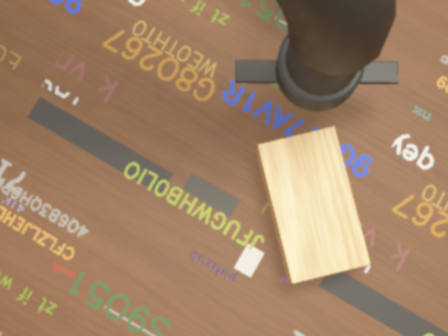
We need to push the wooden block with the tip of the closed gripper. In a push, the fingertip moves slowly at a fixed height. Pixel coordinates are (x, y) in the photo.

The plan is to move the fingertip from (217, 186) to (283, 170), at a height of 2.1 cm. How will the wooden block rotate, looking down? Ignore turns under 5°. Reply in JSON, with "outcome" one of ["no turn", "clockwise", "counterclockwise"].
{"outcome": "clockwise"}
